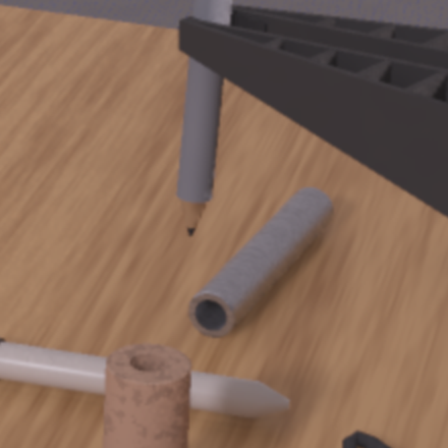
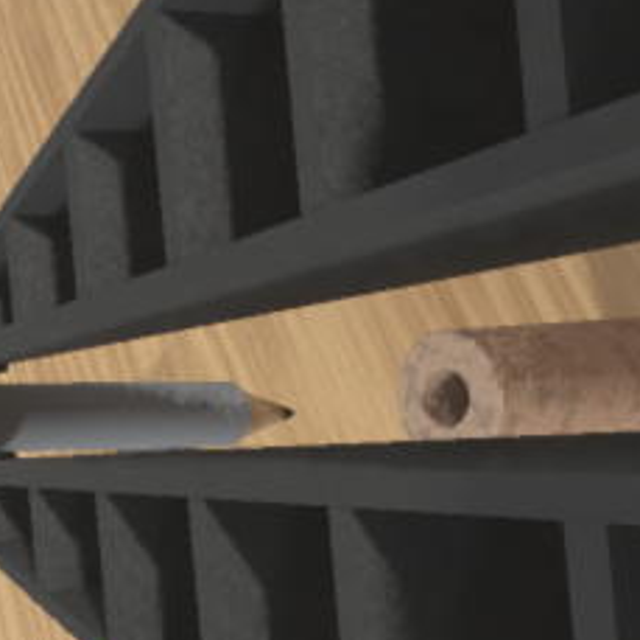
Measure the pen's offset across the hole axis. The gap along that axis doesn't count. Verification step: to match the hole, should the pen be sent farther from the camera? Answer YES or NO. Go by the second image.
YES
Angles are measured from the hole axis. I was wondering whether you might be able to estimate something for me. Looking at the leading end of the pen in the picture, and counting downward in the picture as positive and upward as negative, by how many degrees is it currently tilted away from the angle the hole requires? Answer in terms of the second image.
+4°
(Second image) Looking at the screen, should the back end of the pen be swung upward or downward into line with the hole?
downward
